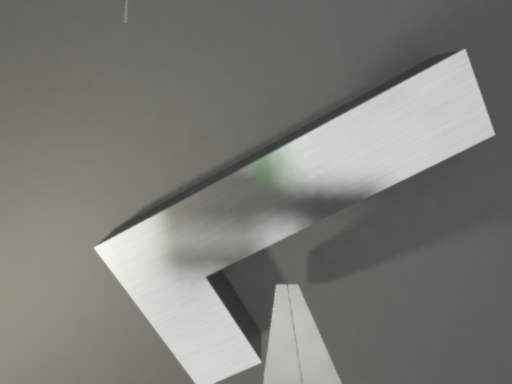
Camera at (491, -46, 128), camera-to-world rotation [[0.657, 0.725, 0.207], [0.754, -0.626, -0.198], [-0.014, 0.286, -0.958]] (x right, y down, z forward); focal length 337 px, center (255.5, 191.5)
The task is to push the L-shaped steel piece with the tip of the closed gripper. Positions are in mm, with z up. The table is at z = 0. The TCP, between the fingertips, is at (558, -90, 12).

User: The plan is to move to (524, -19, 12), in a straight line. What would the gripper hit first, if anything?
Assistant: The L-shaped steel piece
